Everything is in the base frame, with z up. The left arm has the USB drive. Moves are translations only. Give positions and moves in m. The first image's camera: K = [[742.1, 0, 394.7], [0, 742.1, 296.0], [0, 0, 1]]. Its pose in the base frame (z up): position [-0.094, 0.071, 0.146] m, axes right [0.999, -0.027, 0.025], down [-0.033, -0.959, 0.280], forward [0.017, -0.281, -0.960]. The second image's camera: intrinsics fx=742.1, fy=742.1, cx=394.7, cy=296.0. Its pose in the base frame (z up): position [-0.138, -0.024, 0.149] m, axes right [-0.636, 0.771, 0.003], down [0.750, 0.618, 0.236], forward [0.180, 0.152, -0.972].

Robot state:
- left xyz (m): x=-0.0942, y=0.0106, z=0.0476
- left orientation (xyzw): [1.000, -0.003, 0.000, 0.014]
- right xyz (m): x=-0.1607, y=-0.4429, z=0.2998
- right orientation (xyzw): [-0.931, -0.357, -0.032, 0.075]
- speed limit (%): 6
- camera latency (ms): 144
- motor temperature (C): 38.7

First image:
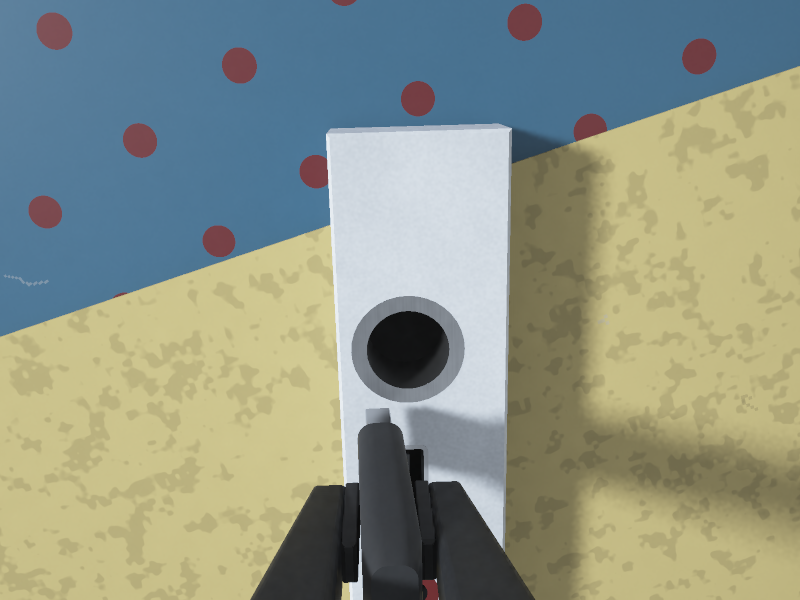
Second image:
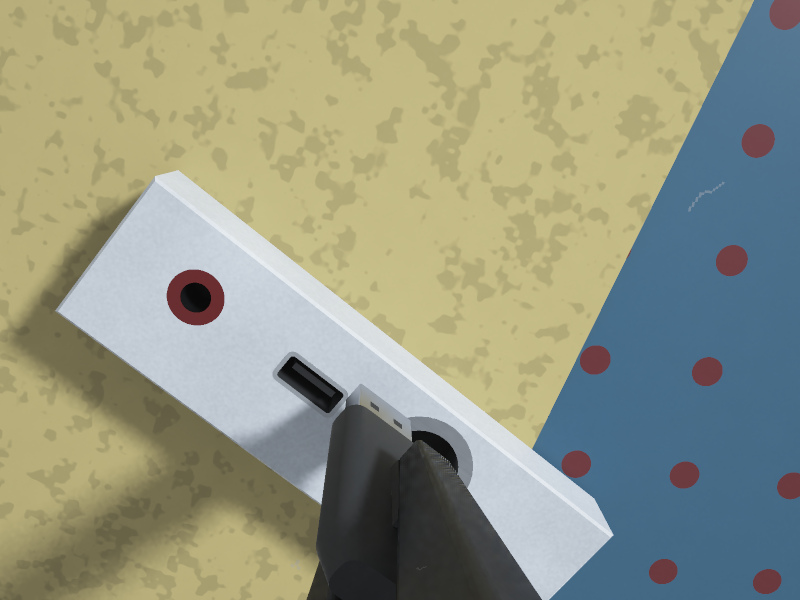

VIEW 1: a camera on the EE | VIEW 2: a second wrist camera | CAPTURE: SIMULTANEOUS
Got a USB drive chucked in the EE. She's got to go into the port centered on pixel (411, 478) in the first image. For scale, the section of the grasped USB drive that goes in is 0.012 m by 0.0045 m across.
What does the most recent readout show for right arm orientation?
[-0.931, -0.357, -0.032, 0.075]

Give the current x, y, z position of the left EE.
x=-0.0942, y=0.0106, z=0.0476
